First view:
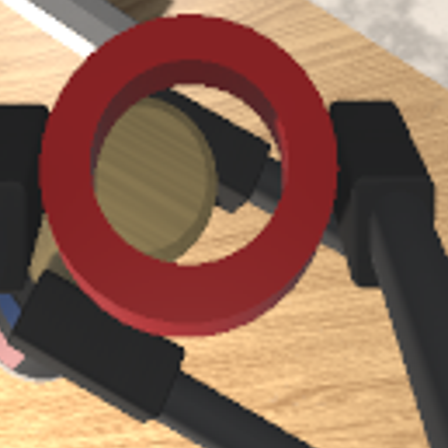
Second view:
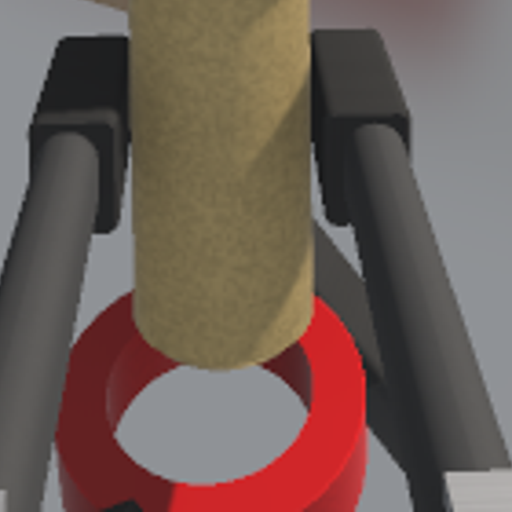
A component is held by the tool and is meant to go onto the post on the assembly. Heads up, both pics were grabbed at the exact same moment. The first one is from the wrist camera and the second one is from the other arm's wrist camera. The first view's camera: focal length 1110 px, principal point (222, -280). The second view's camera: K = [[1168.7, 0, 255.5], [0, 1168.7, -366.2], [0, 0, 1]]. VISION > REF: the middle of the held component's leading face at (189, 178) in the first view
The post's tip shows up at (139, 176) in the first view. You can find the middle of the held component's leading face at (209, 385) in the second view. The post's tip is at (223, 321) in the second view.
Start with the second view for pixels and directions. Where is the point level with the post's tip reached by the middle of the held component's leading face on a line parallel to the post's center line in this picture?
(209, 351)
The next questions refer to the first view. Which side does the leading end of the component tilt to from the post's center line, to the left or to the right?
right
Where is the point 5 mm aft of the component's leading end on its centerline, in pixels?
(189, 167)
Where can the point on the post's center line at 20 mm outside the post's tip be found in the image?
(166, 140)
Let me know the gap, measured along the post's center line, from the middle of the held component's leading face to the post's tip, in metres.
0.004 m
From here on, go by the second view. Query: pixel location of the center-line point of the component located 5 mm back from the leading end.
(211, 416)
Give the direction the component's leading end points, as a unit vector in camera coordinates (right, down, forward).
[-0.04, -0.97, -0.26]
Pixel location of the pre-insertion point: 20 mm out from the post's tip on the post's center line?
(226, 467)
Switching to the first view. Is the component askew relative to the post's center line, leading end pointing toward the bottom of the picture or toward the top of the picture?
down
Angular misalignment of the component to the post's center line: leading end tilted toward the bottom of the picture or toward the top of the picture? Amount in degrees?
down, 4°
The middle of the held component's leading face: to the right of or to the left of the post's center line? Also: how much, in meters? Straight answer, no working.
right, 0.006 m
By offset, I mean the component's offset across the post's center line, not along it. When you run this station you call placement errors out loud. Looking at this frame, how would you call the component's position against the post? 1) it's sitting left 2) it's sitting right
2
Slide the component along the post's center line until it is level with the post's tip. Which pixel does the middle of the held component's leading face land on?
(182, 185)
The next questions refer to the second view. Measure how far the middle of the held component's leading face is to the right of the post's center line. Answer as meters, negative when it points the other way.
-0.002
